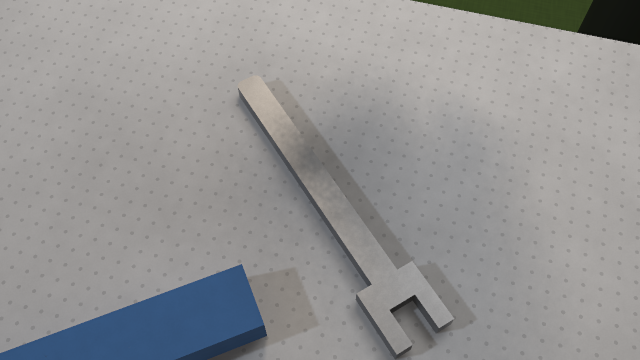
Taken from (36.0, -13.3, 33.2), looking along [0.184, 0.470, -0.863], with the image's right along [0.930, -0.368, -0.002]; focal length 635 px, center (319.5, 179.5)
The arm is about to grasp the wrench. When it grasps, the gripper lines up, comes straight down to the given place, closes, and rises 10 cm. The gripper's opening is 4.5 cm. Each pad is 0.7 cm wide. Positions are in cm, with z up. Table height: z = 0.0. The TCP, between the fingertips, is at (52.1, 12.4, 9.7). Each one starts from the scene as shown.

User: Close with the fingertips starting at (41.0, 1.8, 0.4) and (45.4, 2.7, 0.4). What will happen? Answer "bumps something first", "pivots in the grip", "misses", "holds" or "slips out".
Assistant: holds

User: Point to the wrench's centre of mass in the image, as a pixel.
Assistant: (334, 208)

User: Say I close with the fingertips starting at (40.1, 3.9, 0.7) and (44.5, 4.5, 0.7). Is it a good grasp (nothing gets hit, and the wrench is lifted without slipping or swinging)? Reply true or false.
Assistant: true

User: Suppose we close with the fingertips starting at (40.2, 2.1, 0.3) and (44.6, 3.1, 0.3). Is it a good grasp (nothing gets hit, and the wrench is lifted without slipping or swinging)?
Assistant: Yes

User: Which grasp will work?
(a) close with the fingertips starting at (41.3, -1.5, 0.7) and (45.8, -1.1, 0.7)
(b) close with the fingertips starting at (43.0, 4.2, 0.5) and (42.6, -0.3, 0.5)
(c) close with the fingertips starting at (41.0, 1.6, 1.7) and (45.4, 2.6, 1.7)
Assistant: (a)

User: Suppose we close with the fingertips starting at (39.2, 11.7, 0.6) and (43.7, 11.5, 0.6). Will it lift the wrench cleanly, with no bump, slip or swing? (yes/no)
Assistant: no

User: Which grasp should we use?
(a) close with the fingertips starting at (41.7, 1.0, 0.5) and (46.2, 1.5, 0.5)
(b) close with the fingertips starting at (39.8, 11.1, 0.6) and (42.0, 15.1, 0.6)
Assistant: (a)

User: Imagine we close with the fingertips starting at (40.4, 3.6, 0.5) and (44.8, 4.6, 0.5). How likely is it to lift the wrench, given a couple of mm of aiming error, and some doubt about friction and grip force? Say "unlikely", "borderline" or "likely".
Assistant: likely
